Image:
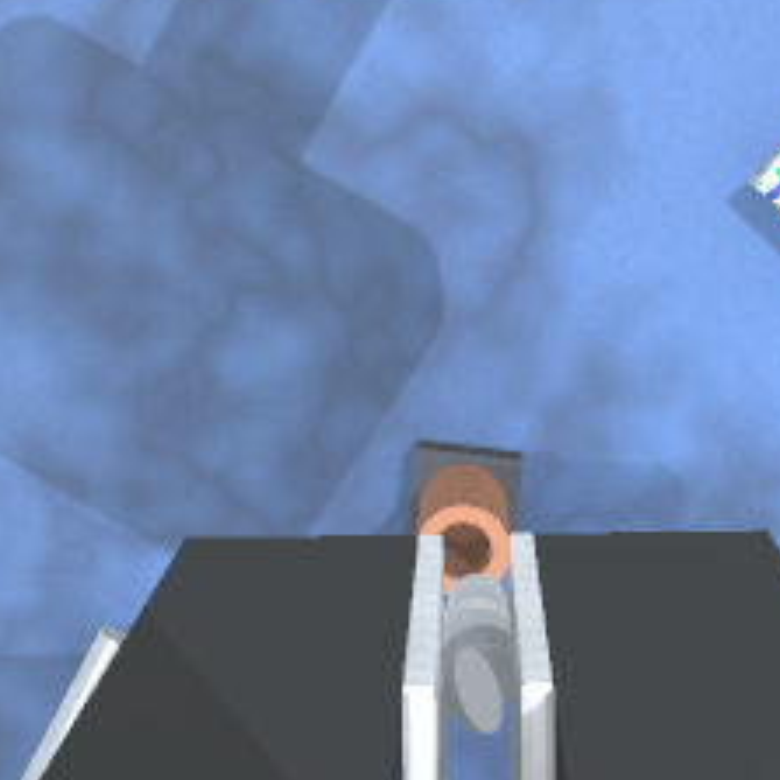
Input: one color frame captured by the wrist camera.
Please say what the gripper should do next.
Swing the gripped drill bit's back end 9.7° toward the bottom of the picture, pivoting on its leading end. Move the gripped drill bit 1.1 mm to the left. Then slide it straight in.
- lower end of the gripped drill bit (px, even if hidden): (476, 603)
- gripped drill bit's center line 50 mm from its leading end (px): (477, 669)
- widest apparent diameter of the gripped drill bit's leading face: 48 px
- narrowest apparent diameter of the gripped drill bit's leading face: 47 px
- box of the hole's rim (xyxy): [434, 523, 491, 579]
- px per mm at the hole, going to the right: 11.6
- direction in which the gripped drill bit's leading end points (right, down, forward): [0.02, -0.04, 1.00]
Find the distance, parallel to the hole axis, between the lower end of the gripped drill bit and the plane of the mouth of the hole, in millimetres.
Can't tell exactly when looking along the axis: about 5 to 26 mm. A look from the side would settle it.
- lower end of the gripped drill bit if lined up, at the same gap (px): (462, 602)
